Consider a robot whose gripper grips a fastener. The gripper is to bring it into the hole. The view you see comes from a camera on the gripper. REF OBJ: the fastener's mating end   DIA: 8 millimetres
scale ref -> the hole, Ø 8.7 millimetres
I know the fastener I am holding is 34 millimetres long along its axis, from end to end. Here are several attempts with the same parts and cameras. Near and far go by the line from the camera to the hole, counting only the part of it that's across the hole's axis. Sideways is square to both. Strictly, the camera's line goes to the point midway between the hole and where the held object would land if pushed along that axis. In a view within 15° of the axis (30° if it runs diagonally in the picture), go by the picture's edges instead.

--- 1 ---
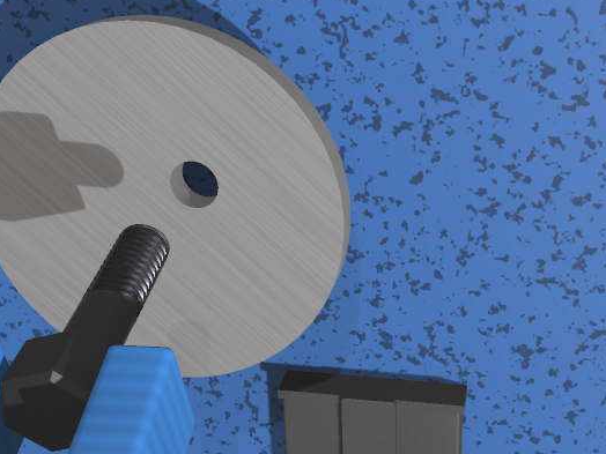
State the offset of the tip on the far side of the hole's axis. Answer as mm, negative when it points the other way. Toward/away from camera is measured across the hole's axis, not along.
2
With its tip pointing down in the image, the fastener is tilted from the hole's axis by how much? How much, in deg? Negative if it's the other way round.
-12
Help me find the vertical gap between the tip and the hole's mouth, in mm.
19 mm

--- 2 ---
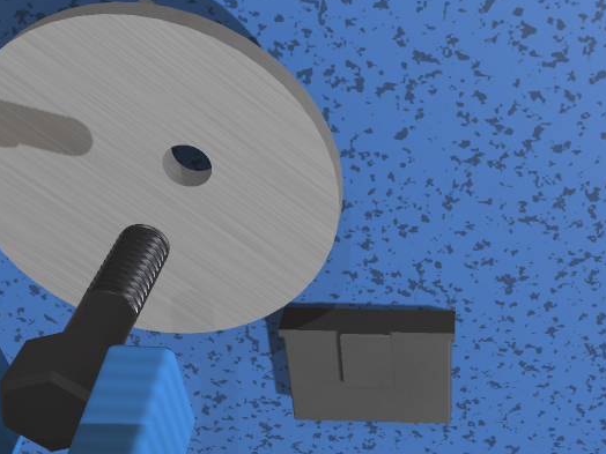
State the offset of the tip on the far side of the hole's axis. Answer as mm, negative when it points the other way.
0
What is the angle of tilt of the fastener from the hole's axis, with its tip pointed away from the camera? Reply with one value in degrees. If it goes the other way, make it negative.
0
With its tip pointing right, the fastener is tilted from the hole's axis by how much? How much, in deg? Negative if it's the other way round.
0
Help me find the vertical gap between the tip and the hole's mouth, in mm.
22 mm

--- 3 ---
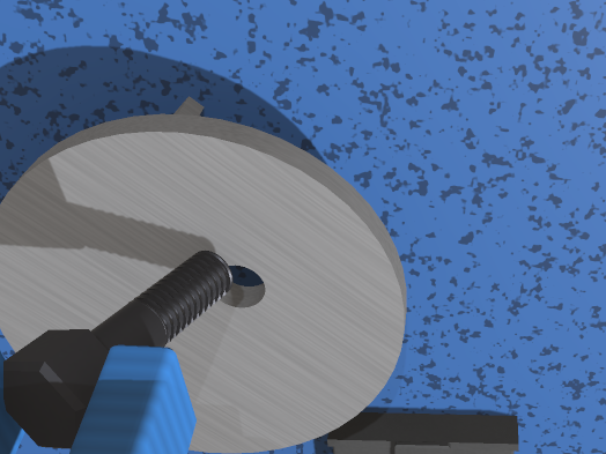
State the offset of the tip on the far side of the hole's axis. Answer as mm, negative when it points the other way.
-4
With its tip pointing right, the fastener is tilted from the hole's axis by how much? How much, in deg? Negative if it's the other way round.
22
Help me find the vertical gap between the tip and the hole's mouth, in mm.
3 mm

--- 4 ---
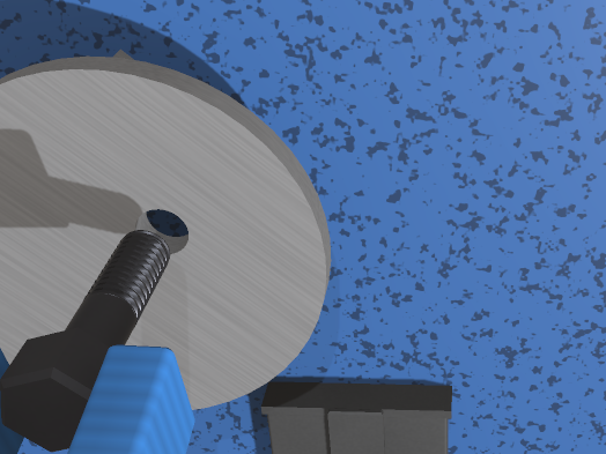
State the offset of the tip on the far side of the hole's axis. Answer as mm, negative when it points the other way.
-1
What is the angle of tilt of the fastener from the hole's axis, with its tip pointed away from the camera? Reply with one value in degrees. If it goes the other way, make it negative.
-1
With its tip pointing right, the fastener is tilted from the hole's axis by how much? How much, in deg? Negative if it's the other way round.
-1
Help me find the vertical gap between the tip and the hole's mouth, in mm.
7 mm

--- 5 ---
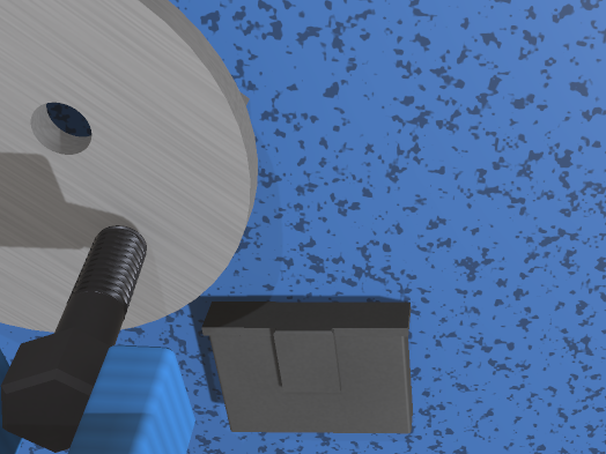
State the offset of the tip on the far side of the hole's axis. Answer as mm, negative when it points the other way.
12
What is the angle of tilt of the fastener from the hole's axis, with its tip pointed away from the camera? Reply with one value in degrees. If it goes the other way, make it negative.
5
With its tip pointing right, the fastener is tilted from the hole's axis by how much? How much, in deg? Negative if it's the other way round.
-5
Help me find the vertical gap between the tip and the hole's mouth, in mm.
2 mm

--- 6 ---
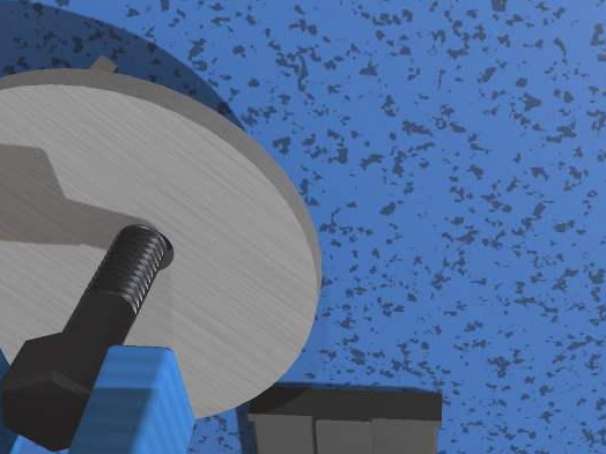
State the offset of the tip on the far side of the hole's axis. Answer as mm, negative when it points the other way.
-2
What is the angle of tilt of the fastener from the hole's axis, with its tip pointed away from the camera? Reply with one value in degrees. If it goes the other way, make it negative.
0
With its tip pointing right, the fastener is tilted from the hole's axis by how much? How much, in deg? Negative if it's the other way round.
0
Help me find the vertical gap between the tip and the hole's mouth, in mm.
1 mm

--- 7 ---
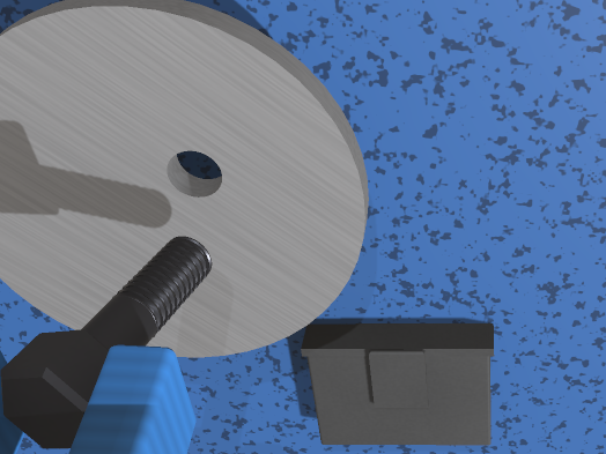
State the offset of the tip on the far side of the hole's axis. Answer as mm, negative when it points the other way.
7
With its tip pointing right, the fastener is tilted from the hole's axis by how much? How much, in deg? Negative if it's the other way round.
14
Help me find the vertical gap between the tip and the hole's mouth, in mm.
10 mm

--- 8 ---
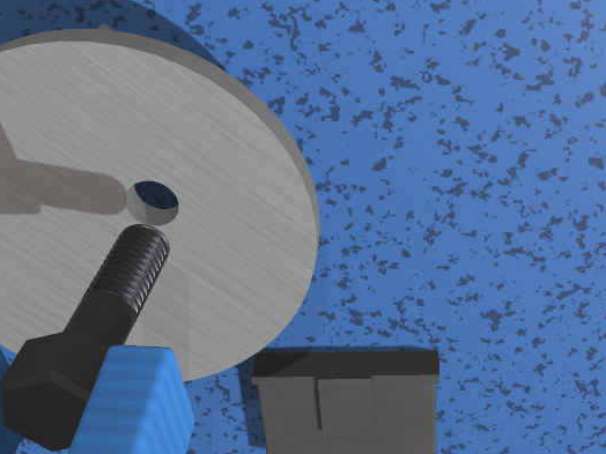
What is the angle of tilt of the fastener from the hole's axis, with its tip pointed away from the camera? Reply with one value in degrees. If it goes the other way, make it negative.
-4
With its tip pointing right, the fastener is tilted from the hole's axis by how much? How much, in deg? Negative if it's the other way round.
1
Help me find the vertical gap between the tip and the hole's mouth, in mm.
10 mm
